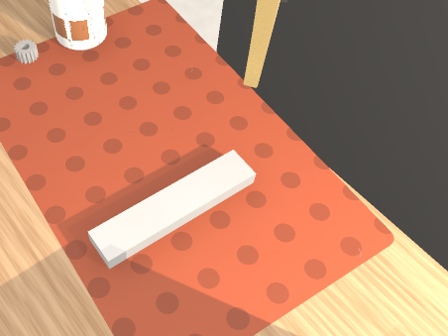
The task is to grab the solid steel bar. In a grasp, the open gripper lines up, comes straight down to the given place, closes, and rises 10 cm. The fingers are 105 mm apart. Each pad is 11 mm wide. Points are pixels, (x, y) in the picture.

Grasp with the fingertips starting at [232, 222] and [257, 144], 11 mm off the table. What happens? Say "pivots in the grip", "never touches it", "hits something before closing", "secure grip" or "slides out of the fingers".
slides out of the fingers
